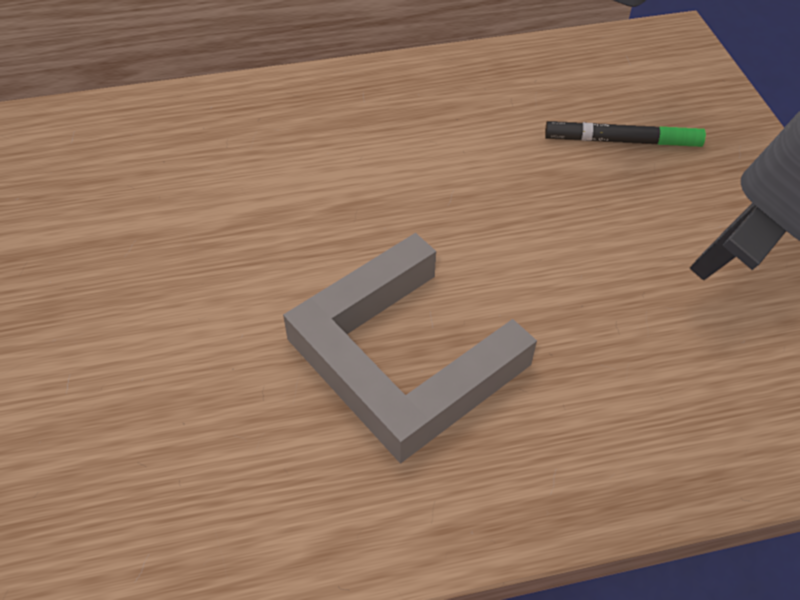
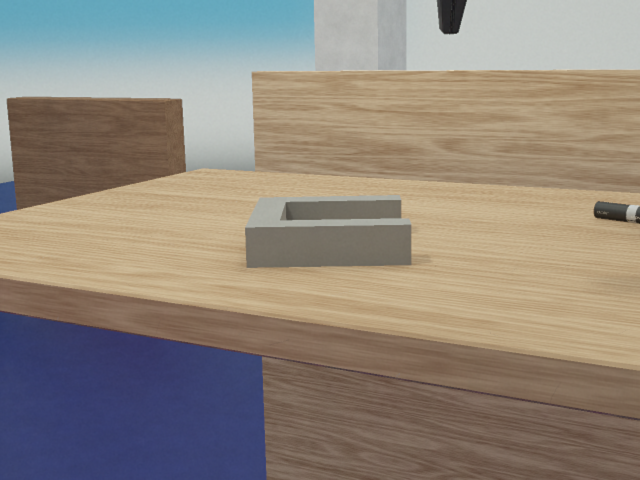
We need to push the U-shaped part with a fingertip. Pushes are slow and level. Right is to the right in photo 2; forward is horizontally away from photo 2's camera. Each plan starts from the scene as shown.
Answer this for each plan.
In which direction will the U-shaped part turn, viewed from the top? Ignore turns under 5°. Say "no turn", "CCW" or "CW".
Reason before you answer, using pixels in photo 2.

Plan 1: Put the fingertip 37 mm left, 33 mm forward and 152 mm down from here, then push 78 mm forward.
Center of mass: [314, 228]
Path: [387, 257] to [379, 234]
Looking along the push, its line passes 51 mm right of the center of mass.
Pushing on the right turns it counterclockwise.
Answer: CCW

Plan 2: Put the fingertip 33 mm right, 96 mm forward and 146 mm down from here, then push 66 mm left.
Center of mass: [314, 228]
Path: [472, 228] to [386, 230]
Looking along the push, its line passes 50 mm left of the center of mass.
Pushing on the left turns it clockwise.
Answer: CW

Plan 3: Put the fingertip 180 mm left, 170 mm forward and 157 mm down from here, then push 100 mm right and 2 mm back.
Center of mass: [314, 228]
Path: [206, 229] to [323, 227]
Looking along the push, its line passes 21 mm left of the center of mass.
Pushing on the left turns it clockwise.
Answer: CW

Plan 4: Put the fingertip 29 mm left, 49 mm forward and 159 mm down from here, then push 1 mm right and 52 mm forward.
Center of mass: [314, 228]
Path: [395, 261] to [391, 245]
Looking along the push, its line passes 61 mm right of the center of mass.
Pushing on the right turns it counterclockwise.
Answer: CCW

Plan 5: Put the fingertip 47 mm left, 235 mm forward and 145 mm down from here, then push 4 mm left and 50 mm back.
Center of mass: [314, 228]
Path: [359, 198] to [358, 208]
Looking along the push, its line passes 35 mm left of the center of mass.
Pushing on the left turns it clockwise.
Answer: CW

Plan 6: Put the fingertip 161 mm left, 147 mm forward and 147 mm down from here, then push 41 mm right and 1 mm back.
Center of mass: [314, 228]
Path: [226, 222] to [276, 221]
The line of the push goes through the center of mass.
That leaves almost no lever to turn it.
Answer: no turn

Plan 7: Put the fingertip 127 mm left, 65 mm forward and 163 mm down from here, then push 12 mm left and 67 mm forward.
Center of mass: [314, 228]
Path: [261, 264] to [252, 244]
Looking along the push, its line passes 52 mm left of the center of mass.
Pushing on the left turns it clockwise.
Answer: CW

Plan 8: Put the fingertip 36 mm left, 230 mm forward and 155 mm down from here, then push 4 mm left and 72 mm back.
Center of mass: [314, 228]
Path: [372, 210] to [373, 226]
Looking along the push, its line passes 48 mm left of the center of mass.
Pushing on the left turns it clockwise.
Answer: CW
